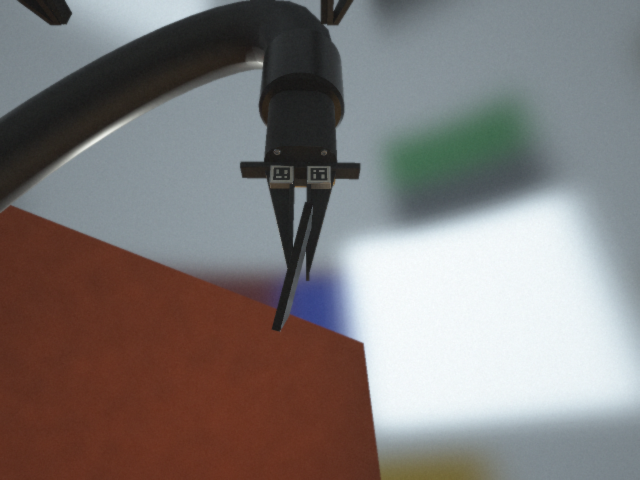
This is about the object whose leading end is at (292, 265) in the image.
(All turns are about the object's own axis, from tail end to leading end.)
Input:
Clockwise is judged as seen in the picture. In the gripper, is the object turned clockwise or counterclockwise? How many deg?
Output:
14° clockwise
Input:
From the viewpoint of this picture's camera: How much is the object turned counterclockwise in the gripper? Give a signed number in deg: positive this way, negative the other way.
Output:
-14
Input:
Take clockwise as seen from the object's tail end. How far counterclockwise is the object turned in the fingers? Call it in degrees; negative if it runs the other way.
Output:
14
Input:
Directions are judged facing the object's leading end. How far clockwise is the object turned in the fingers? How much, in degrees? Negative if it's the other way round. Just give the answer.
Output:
14
